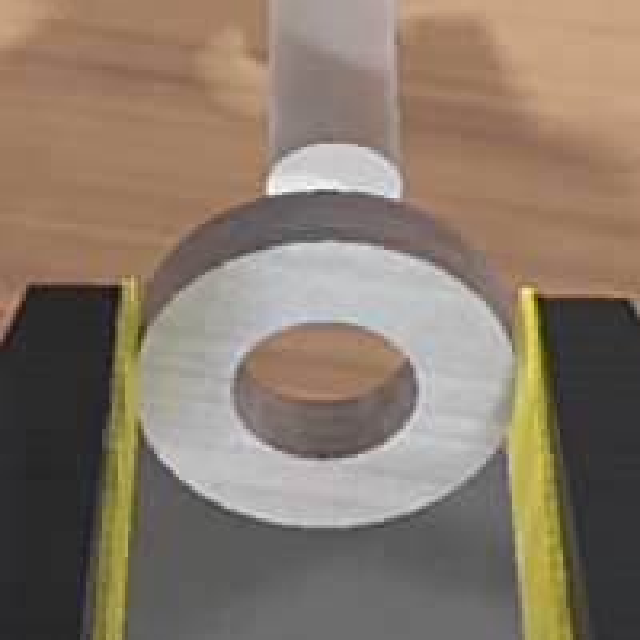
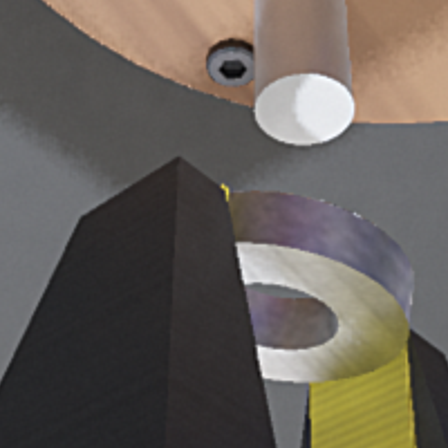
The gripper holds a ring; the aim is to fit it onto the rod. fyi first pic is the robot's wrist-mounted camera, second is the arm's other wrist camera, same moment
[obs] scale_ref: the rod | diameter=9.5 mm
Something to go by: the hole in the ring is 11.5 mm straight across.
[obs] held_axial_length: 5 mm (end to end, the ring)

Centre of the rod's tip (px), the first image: [334, 189]
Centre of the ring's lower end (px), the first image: [322, 333]
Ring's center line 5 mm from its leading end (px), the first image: [324, 387]
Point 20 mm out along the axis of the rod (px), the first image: [338, 423]
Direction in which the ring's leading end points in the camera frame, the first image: [0.03, -0.56, 0.83]
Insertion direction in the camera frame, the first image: [0.04, -0.71, 0.70]
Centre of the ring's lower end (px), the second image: [281, 265]
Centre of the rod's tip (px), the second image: [304, 110]
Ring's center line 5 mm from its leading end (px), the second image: [273, 313]
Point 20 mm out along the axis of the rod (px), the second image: [311, 274]
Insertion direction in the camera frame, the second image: [0.03, -0.70, 0.71]
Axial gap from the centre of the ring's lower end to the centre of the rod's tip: 16 mm
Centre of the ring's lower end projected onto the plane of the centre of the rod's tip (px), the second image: [278, 136]
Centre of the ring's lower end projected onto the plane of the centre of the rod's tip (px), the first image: [320, 148]

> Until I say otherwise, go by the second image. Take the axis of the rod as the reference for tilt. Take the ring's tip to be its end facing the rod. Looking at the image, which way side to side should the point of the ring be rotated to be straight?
Left

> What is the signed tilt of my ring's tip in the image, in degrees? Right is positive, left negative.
9°

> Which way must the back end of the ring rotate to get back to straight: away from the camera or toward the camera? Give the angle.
Toward the camera, 7°

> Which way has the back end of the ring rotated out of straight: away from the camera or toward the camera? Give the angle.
Away from the camera, 7°

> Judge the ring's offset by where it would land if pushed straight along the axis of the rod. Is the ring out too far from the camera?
Yes

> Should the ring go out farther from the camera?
No
